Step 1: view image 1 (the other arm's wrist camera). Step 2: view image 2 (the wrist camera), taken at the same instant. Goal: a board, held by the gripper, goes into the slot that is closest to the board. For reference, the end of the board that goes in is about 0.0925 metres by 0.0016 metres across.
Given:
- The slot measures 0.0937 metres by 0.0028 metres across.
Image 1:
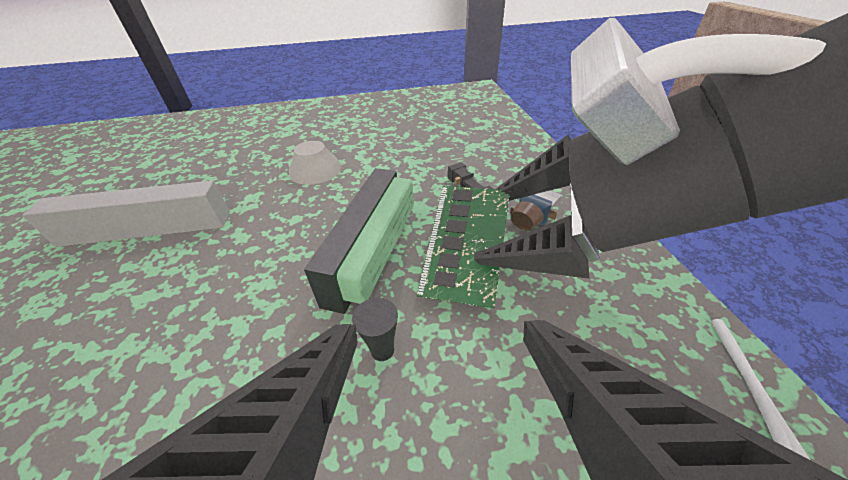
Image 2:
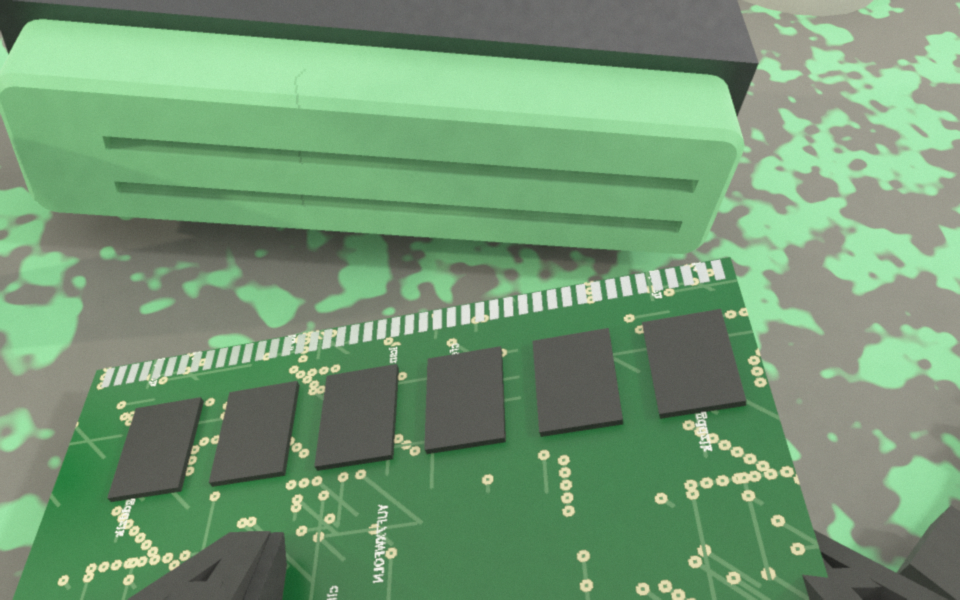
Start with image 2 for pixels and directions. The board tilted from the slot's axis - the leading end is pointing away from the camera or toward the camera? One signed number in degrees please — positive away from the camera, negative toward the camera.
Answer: 5
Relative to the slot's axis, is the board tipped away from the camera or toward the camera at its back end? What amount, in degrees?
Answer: Toward, 5 degrees
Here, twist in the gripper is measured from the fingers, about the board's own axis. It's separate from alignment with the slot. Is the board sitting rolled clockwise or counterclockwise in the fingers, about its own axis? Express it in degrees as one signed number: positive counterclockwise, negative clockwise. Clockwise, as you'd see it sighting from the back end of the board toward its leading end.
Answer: 13
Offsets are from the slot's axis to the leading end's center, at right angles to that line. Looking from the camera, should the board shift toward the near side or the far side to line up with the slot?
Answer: Near side
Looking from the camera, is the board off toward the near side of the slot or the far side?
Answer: Far side
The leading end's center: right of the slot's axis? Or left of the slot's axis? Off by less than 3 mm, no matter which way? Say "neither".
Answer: neither
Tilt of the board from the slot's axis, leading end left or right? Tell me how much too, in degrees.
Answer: 0 degrees
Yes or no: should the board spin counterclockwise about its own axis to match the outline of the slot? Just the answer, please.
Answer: No
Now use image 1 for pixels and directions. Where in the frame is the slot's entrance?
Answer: x=393, y=227
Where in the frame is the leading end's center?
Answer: x=430, y=237
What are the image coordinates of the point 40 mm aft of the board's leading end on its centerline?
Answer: x=485, y=242
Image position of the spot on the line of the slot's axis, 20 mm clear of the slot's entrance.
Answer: x=419, y=231
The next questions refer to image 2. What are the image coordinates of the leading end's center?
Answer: x=396, y=319
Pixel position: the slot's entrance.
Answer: x=407, y=165
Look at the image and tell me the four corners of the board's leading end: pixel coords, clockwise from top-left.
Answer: x=111, y=366, x=712, y=258, x=712, y=267, x=116, y=373
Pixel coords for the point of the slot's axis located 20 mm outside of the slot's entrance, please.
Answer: x=401, y=257
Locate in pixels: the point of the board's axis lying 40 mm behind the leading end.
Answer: x=378, y=581
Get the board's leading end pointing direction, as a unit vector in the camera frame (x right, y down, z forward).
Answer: [-0.01, -0.71, 0.70]
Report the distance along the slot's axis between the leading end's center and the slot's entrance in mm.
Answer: 28.9 mm
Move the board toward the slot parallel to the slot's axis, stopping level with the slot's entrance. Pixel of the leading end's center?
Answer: x=405, y=180
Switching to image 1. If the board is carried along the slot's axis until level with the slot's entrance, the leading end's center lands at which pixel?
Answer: x=393, y=231
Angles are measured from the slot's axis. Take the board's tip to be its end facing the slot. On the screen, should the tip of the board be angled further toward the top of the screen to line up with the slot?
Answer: Yes
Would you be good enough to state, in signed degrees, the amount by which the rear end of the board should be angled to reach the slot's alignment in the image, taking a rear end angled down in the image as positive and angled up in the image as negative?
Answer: +3°
